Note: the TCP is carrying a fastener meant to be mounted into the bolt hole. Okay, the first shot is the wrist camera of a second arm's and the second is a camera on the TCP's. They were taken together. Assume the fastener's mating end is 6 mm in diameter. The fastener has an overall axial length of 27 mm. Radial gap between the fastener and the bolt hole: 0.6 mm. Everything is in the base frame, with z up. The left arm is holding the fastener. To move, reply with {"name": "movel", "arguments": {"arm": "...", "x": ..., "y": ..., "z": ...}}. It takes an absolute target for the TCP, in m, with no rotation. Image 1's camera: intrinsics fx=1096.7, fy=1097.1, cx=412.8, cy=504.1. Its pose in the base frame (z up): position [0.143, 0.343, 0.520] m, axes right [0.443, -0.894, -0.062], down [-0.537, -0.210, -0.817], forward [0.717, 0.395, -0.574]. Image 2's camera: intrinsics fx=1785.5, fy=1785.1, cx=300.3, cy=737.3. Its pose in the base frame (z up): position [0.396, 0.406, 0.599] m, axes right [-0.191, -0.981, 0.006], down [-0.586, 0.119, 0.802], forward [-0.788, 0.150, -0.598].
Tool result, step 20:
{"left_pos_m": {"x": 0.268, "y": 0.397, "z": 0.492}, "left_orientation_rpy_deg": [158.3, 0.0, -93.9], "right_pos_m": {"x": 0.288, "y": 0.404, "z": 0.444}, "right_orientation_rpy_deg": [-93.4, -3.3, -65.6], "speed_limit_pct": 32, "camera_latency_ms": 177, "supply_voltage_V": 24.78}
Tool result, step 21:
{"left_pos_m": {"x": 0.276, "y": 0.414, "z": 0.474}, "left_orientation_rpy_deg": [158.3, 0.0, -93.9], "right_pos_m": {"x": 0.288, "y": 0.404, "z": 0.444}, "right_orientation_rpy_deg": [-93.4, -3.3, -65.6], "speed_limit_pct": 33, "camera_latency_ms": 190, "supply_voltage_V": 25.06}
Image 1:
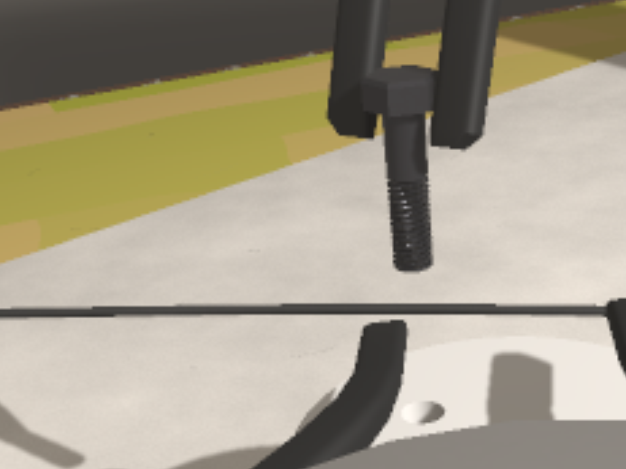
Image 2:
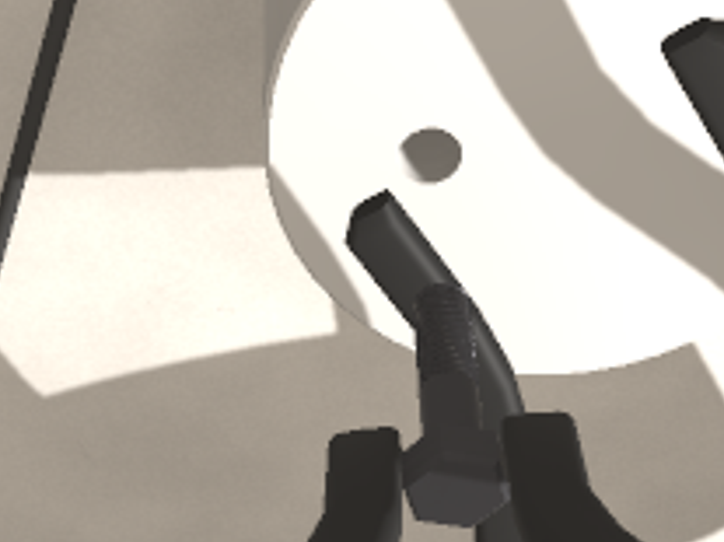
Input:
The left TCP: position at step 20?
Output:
{"x": 0.268, "y": 0.397, "z": 0.492}
